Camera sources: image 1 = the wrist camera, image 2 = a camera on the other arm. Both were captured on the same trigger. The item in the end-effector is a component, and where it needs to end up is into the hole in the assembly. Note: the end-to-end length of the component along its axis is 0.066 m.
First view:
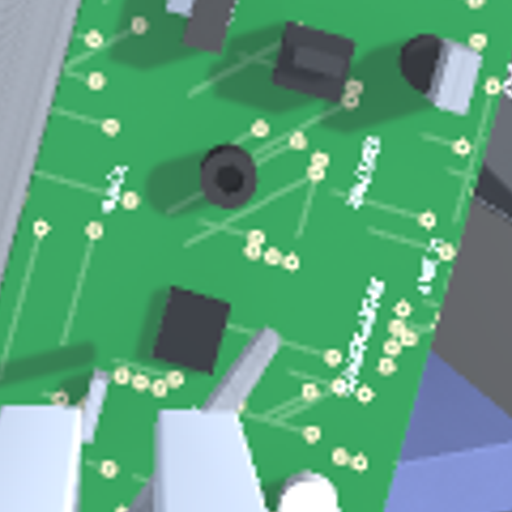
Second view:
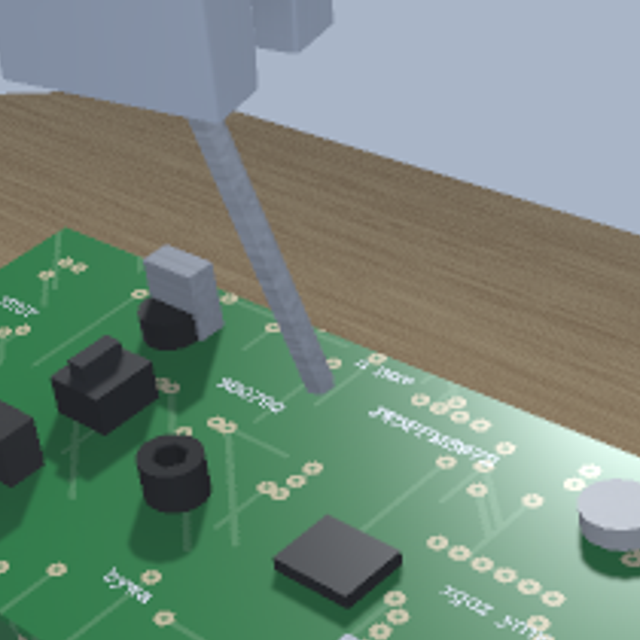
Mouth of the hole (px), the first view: [228, 180]
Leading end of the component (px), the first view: [267, 339]
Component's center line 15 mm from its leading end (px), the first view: [237, 383]
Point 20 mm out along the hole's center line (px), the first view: [231, 224]
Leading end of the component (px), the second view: [320, 384]
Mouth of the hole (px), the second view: [169, 455]
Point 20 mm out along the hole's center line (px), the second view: [136, 295]
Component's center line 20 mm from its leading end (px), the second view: [260, 246]
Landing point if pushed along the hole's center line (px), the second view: [334, 462]
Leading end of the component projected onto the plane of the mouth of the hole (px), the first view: [264, 311]

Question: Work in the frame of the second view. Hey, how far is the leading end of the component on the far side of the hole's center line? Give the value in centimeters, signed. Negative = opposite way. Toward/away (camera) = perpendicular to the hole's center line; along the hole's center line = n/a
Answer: -0.5

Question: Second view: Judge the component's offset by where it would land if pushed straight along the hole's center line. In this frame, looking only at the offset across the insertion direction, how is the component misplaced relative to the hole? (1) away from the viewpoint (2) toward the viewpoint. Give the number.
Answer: 2

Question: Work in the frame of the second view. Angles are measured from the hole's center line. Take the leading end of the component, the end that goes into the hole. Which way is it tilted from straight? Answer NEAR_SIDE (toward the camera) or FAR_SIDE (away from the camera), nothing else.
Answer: FAR_SIDE

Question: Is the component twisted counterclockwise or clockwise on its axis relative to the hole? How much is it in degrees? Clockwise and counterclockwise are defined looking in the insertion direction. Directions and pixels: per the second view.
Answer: Hard to tell from this view: somewhere between 2.0 degrees counterclockwise and 41.0 degrees counterclockwise. I'd look again from closer, or from another side.

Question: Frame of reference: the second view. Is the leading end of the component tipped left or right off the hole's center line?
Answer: Right

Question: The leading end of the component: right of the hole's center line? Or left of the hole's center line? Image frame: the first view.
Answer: Right
